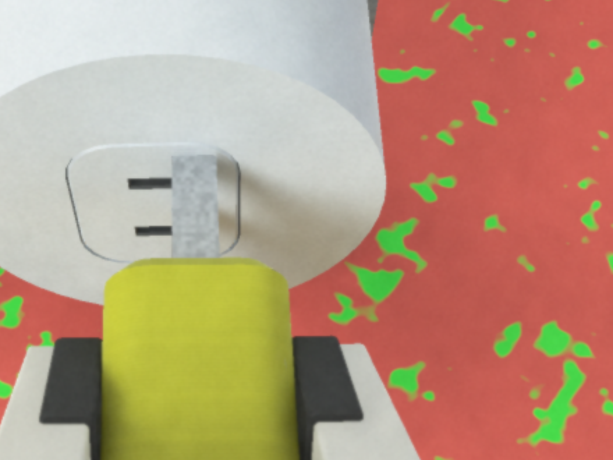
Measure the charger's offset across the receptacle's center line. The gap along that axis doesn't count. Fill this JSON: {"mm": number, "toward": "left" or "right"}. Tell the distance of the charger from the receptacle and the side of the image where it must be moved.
{"mm": 5.5, "toward": "left"}

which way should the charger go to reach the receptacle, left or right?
left

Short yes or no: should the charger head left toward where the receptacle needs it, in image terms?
Yes

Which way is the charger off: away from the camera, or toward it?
toward

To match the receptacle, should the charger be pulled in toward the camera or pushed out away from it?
Pushed out

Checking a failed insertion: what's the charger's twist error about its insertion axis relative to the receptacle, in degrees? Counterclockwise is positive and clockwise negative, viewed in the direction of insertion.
-3°

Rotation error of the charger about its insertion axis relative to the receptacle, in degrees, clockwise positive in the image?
+3

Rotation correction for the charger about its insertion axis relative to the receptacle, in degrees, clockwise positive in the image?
-3
